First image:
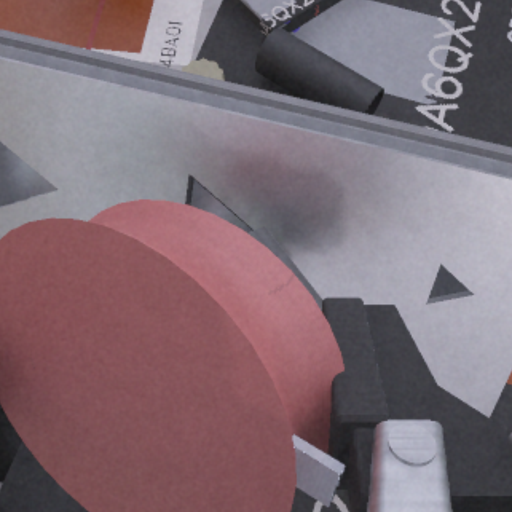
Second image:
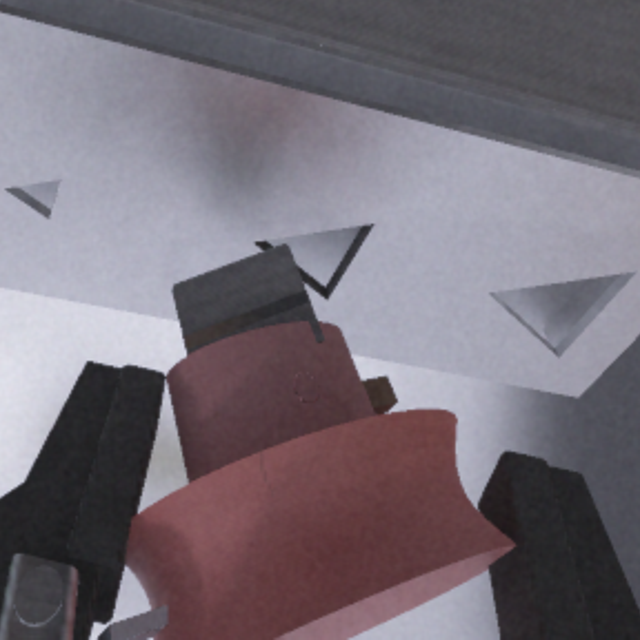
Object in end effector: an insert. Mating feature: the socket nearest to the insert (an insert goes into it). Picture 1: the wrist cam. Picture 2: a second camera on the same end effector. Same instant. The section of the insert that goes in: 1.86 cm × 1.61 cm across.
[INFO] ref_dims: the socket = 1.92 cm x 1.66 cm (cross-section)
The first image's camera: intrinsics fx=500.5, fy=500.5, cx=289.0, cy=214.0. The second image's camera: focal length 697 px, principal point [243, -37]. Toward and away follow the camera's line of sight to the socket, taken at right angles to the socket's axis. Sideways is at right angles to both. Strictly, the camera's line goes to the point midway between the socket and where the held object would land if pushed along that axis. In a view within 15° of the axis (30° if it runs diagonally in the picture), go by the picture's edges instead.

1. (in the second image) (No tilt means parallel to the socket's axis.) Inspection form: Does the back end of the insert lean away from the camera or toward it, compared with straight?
The back end leans 13.3° away from the camera.
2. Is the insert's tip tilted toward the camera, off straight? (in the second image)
Yes.
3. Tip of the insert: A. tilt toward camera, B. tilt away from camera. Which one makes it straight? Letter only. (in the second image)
B
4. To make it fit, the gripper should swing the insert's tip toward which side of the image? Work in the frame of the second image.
Right
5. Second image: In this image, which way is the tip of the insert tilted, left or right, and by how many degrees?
Left, 15.2 degrees
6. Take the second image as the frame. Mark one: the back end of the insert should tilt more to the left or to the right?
left
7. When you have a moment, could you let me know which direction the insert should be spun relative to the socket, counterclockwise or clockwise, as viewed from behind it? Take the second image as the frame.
Counterclockwise
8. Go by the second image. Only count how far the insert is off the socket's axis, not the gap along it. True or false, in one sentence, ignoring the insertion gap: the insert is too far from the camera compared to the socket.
False, it is not too far from the camera.
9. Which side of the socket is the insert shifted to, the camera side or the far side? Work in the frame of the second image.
The camera side, 8.9 mm.
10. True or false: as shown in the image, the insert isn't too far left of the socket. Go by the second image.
False
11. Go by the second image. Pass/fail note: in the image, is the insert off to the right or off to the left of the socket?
Off to the left
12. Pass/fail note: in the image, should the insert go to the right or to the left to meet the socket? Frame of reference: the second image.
To the right
